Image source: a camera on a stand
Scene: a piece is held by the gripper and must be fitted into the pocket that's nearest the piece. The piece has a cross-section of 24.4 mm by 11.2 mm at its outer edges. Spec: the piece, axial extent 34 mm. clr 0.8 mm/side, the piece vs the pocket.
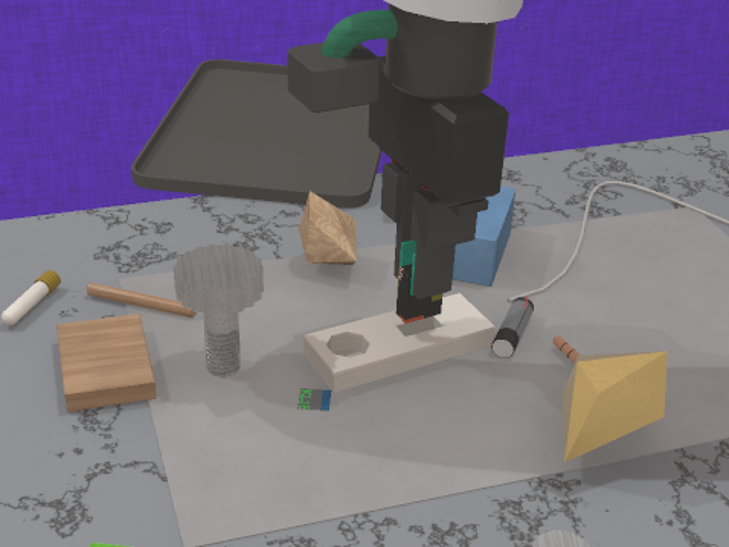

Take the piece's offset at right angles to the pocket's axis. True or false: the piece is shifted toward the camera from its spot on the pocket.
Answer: True
